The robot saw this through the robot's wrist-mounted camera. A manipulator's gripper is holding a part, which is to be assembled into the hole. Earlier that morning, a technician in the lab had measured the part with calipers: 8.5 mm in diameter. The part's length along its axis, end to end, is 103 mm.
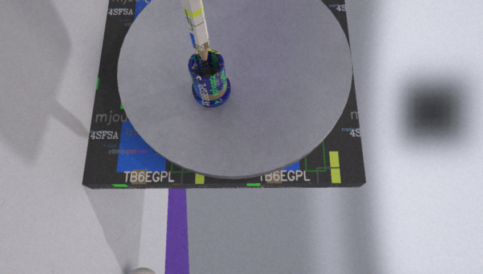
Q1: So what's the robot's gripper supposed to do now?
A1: It's lined up and straight, so push it straight in.

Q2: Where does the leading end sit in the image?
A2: (205, 62)

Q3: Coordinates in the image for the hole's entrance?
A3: (205, 63)

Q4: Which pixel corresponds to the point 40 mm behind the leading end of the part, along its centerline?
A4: (194, 11)

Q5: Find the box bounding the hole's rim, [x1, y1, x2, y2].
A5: [190, 50, 221, 77]

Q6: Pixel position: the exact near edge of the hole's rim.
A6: (208, 77)

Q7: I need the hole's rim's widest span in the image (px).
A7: 30 px

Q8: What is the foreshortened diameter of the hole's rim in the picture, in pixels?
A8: 26 px

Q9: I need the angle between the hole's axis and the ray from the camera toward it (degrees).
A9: 31.6 degrees

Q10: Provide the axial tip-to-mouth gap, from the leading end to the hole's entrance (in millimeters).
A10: 1.9 mm

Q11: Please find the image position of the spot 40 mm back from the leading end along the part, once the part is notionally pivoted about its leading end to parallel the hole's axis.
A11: (194, 11)

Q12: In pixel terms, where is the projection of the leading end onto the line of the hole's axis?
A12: (205, 62)

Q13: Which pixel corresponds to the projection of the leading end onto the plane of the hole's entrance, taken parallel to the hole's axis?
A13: (206, 64)
